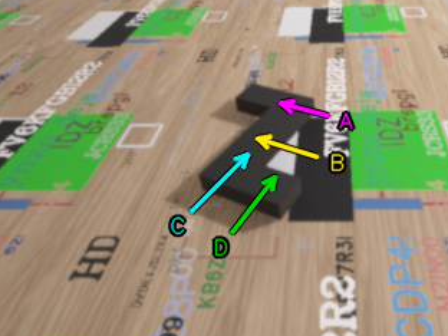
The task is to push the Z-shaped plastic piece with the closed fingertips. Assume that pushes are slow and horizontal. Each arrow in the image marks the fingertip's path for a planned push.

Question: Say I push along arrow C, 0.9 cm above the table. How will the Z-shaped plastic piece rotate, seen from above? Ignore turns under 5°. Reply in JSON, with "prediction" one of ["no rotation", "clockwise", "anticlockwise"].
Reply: {"prediction": "no rotation"}
